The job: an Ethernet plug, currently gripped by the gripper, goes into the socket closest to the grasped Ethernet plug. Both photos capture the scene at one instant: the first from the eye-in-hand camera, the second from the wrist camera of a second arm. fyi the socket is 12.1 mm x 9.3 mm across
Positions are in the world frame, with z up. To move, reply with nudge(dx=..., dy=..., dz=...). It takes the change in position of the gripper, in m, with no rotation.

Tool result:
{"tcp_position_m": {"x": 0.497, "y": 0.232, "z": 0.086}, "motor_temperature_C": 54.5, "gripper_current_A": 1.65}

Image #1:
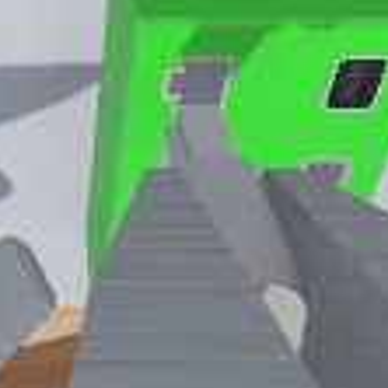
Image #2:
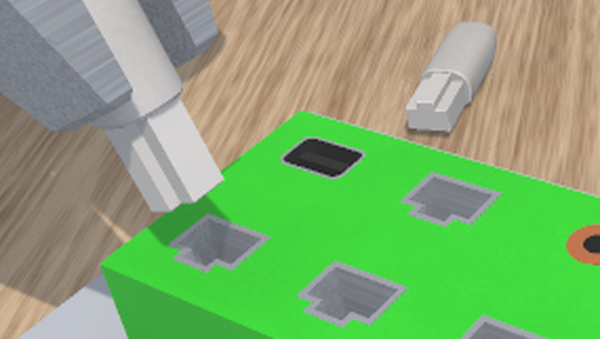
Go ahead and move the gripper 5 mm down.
nudge(dx=0.000, dy=0.000, dz=-0.005)
